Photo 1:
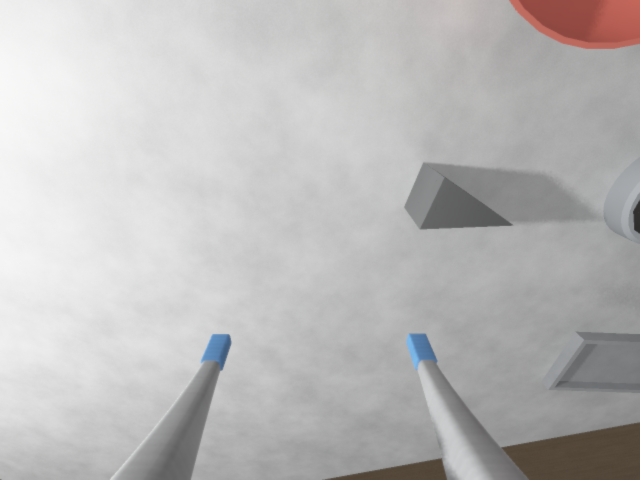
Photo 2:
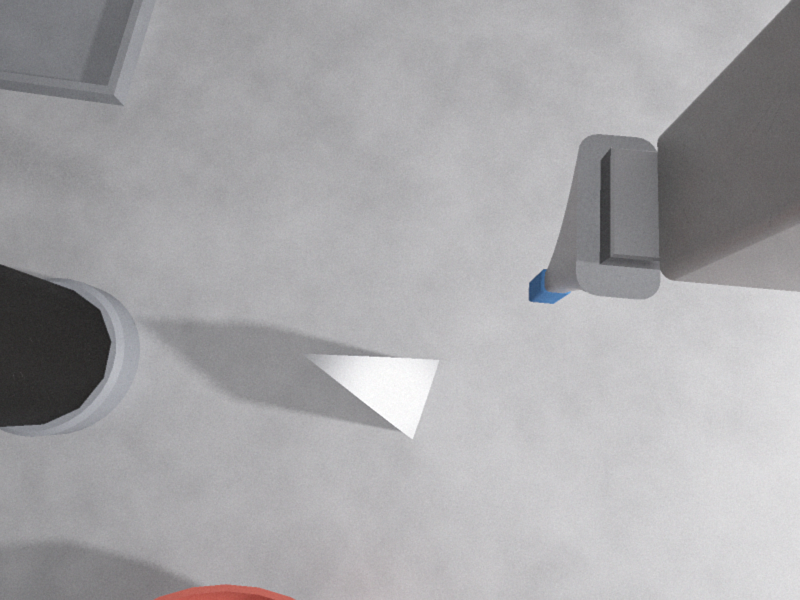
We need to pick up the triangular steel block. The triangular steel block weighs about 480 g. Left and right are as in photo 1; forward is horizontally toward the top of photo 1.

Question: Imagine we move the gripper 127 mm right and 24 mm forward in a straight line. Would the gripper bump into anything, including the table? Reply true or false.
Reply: false
